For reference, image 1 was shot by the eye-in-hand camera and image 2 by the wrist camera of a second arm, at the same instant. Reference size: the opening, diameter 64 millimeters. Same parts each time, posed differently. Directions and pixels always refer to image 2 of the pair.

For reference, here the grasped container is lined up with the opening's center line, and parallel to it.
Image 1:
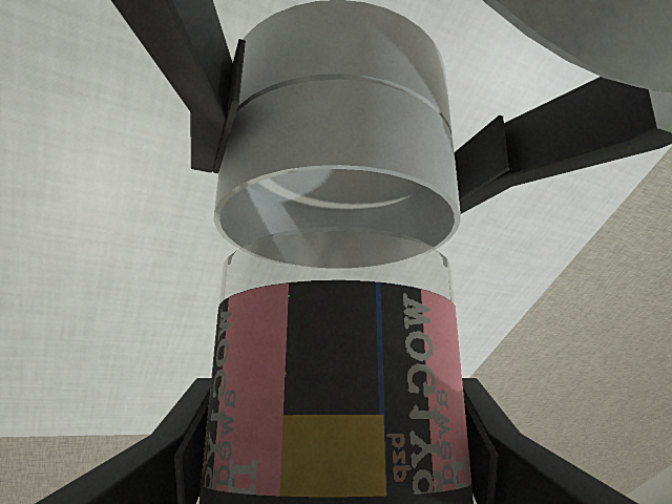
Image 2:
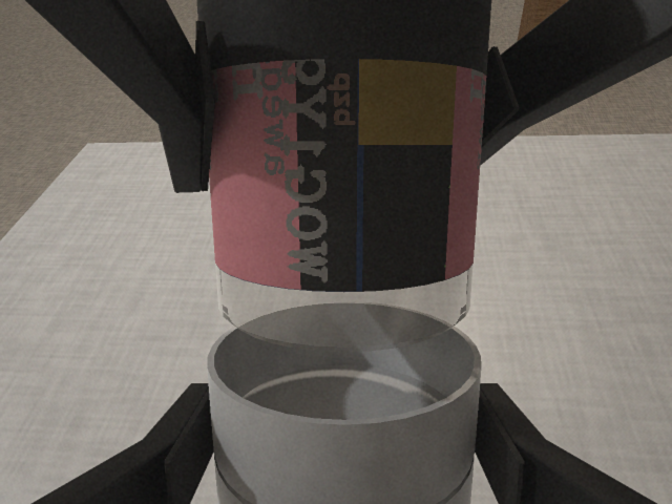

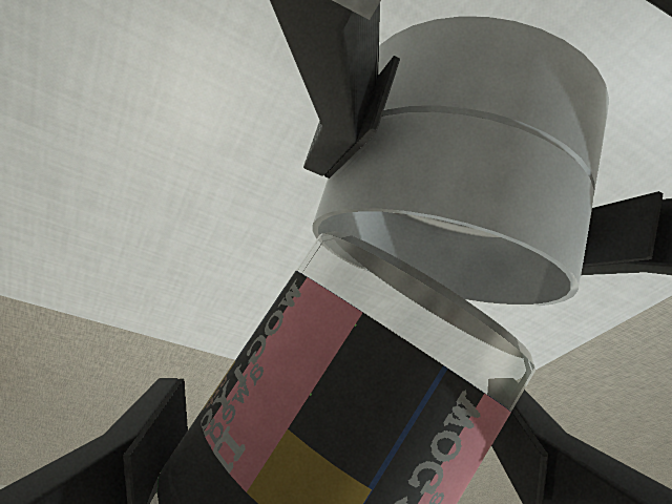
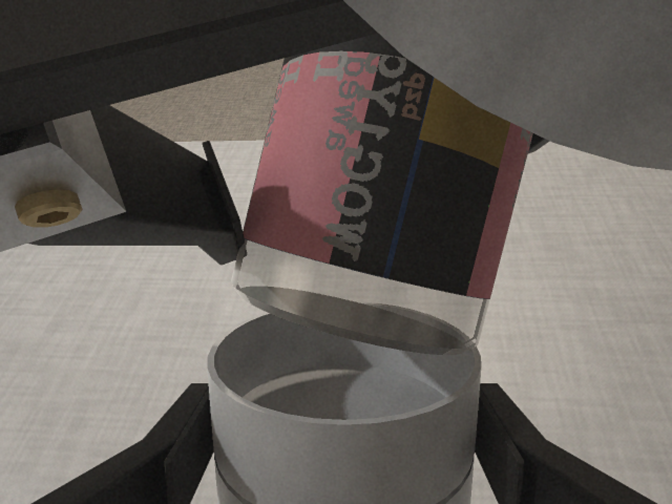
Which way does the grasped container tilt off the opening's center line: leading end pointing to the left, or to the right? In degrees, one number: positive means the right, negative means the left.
-14

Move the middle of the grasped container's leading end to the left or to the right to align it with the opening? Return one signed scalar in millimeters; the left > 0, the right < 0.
2

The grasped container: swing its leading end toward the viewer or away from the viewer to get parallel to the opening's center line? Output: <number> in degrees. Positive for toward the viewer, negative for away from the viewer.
-12

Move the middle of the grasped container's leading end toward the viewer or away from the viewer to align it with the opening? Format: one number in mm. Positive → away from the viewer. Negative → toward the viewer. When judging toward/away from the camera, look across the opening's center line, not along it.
2

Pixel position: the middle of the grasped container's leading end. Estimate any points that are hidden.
(352, 315)

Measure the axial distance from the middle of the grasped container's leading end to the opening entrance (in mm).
9 mm

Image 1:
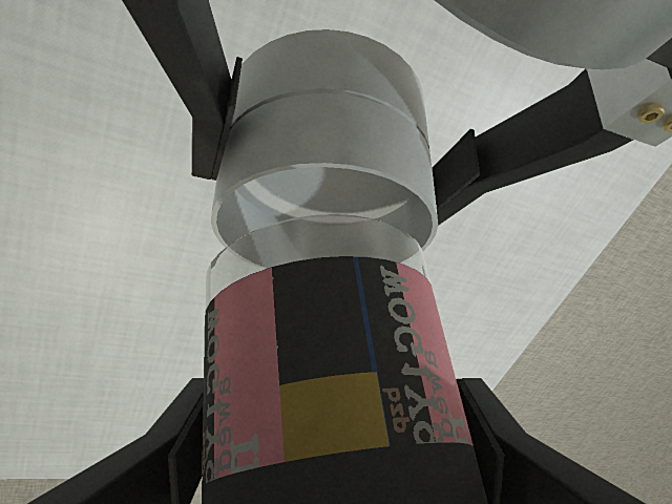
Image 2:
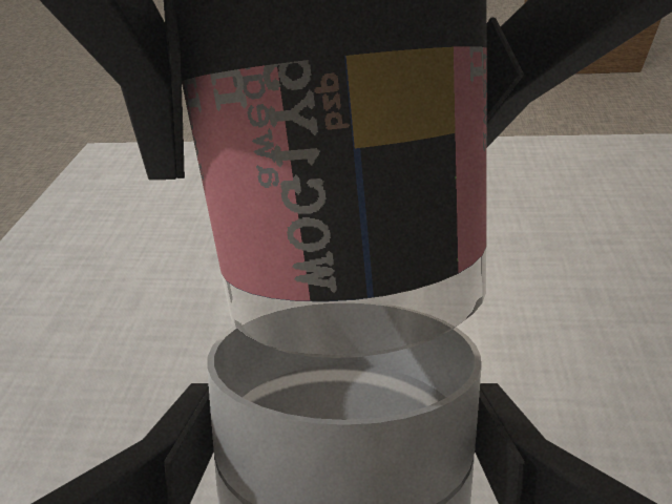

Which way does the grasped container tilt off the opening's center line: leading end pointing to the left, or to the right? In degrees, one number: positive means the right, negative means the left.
6

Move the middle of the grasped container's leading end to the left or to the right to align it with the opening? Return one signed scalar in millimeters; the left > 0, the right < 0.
3

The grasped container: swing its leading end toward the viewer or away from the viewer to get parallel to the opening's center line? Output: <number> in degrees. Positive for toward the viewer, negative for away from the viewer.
6

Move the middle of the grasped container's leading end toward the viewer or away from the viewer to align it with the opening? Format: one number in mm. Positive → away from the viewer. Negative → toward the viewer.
2

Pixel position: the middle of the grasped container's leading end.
(356, 294)

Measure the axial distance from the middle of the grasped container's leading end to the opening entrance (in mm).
14 mm

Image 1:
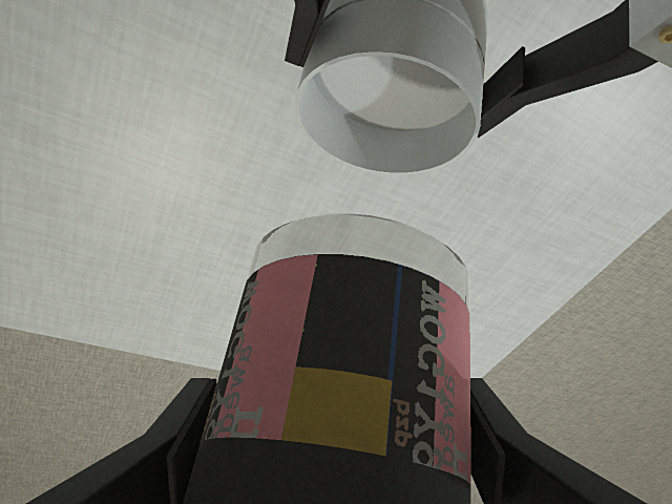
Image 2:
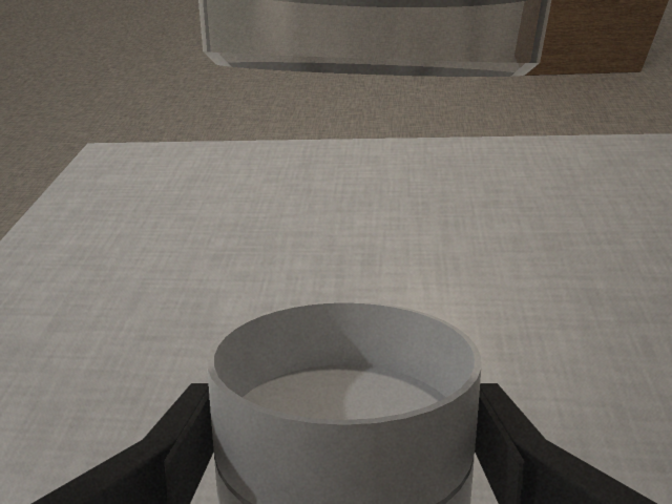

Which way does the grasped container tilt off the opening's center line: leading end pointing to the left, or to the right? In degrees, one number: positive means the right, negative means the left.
-2

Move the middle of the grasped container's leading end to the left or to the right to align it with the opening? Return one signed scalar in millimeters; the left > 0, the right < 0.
5

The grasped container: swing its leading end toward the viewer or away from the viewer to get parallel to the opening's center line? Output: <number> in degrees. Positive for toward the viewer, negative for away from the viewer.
10

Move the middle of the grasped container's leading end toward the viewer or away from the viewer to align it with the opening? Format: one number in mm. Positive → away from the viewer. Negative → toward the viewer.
14

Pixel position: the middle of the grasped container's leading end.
(368, 67)

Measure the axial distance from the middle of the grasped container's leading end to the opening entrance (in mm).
64 mm

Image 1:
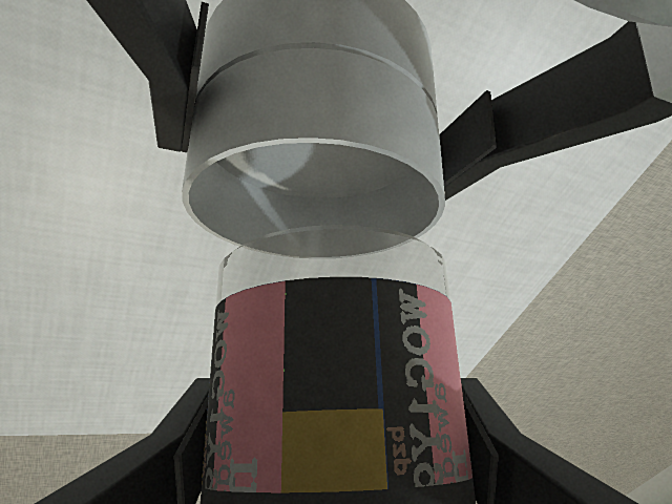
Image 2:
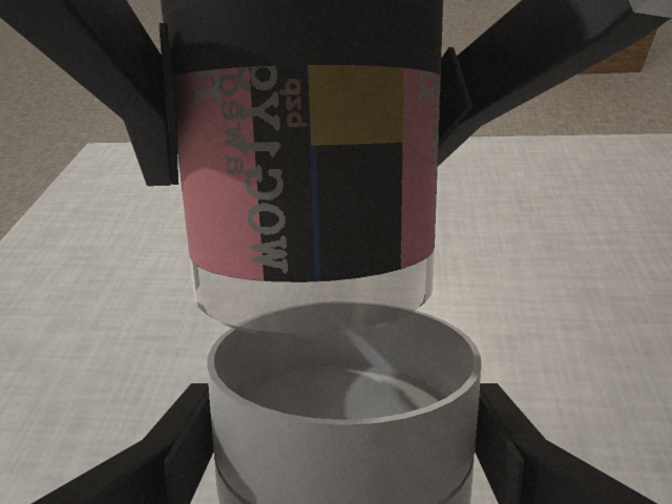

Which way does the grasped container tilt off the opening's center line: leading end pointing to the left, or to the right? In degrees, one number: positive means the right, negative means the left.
1

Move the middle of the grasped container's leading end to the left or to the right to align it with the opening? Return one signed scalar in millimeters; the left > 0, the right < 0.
-7

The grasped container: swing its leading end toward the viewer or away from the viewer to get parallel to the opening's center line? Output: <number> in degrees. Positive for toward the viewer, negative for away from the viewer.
2

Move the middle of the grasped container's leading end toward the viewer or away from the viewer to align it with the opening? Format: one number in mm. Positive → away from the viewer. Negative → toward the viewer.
-7

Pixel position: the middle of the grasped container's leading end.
(315, 290)

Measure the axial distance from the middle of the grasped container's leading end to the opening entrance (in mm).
13 mm
